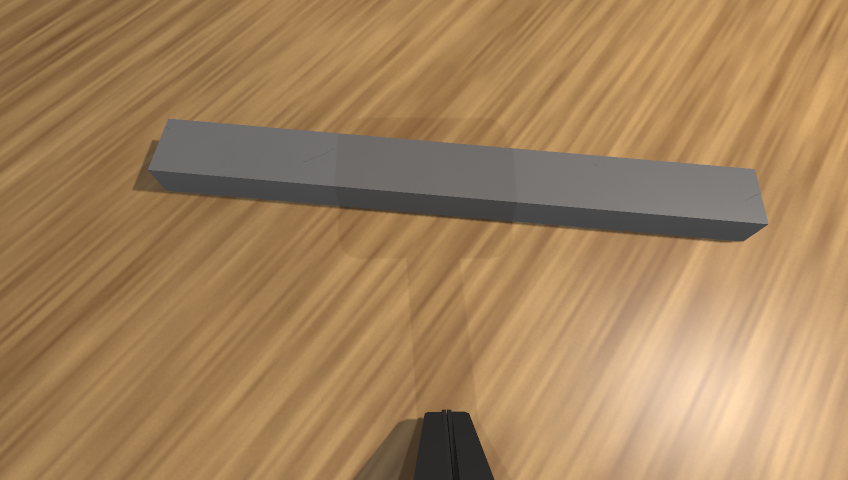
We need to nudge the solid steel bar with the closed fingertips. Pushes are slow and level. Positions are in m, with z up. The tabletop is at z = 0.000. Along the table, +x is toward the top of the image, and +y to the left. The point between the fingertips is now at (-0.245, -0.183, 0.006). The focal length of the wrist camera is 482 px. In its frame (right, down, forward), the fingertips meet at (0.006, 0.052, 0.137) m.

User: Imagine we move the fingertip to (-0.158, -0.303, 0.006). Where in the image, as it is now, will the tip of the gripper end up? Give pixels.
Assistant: (768, 171)

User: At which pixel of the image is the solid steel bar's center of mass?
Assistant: (455, 180)

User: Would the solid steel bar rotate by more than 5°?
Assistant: Yes

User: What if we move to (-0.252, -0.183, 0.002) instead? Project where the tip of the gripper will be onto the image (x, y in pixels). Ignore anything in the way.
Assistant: (445, 449)
